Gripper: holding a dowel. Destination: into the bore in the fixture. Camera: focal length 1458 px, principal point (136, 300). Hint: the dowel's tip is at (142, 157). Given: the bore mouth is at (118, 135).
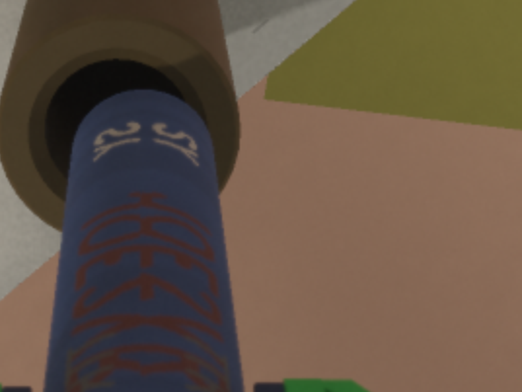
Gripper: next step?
Move the dowel 1.9 mm left and 1.1 mm closer to the camera. Then guide it straight in.
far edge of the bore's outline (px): (117, 204)
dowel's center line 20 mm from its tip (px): (143, 272)
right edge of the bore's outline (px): (192, 137)
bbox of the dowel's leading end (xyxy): [72, 89, 213, 223]
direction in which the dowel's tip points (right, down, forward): [0.00, -0.44, 0.90]
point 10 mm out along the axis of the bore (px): (116, 185)
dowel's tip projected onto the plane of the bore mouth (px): (142, 149)
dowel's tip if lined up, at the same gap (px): (117, 143)
